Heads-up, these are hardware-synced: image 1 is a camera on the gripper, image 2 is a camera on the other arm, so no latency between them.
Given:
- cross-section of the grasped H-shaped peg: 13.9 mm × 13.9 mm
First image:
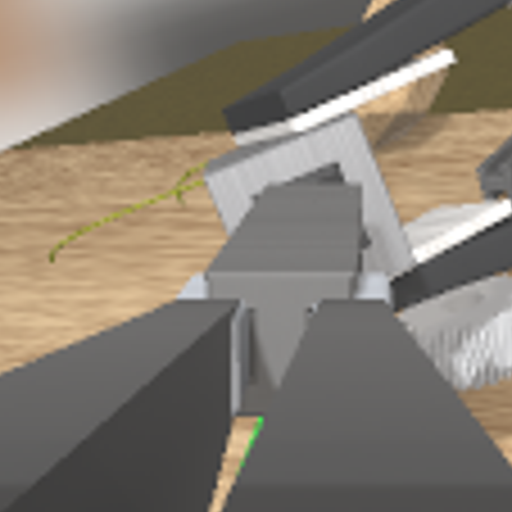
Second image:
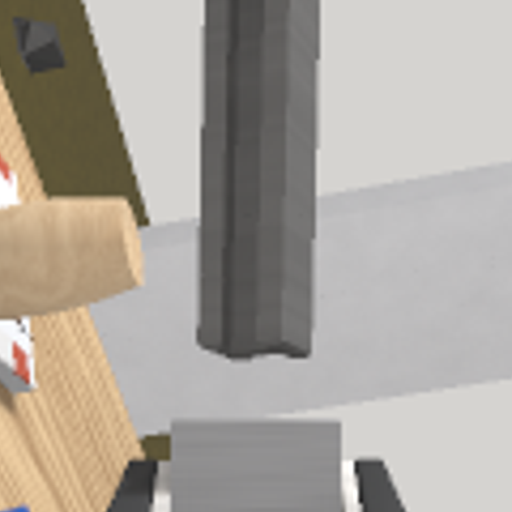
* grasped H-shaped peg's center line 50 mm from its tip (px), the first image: [293, 304]
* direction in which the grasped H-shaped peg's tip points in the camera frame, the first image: [0.00, -0.15, 0.99]
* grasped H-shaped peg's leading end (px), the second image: [255, 353]
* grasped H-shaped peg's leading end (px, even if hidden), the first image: [315, 230]
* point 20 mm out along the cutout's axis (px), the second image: [256, 290]
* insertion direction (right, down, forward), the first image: [-0.10, -0.13, 0.99]
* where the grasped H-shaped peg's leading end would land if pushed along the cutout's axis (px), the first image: [312, 221]
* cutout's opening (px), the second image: [256, 418]
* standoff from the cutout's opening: 10 mm
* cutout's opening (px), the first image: [311, 221]

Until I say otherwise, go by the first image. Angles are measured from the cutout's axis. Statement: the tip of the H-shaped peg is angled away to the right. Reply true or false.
true

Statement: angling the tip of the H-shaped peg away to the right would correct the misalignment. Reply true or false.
false

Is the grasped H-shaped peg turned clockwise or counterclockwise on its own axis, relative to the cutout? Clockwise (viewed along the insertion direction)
clockwise

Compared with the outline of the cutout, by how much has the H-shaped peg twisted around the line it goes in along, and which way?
Clockwise, 22°.
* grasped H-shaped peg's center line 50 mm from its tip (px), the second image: [262, 32]
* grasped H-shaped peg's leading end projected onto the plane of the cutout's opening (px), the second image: [255, 418]
